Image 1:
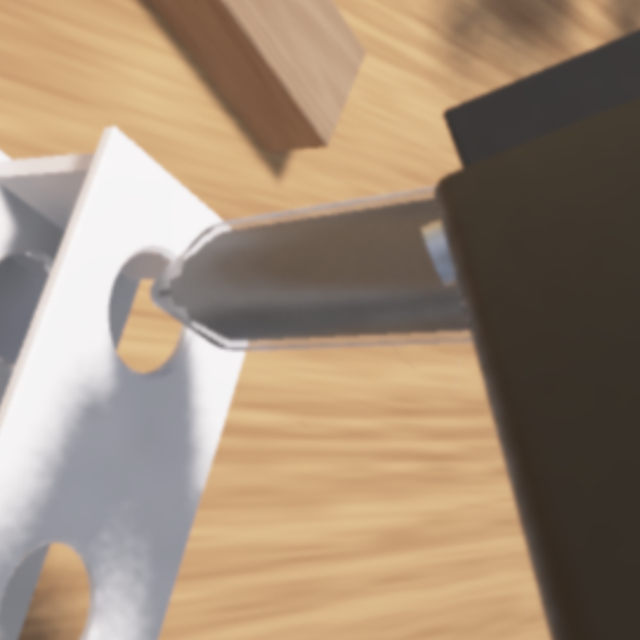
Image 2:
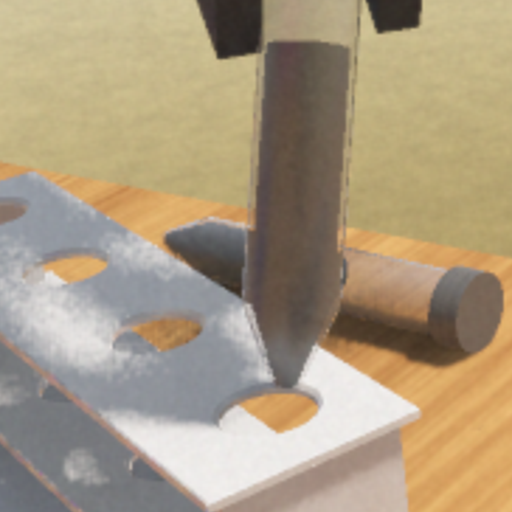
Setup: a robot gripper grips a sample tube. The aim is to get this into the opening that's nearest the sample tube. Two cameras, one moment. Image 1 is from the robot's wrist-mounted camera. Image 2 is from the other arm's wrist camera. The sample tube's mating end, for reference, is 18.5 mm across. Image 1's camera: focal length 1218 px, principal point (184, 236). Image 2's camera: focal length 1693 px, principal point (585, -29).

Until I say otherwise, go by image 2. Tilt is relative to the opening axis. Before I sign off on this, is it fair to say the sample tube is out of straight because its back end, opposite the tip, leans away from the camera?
Yes
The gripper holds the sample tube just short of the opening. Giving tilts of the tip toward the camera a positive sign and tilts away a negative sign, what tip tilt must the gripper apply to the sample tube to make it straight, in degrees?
-7°
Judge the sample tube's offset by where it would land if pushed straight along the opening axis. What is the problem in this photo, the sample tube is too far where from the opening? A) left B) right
B
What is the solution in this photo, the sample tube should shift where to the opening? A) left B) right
A
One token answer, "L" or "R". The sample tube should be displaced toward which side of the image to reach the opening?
L
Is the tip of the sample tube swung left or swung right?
It's swung left.
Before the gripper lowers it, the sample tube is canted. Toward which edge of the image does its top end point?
Right
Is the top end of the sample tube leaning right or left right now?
Right
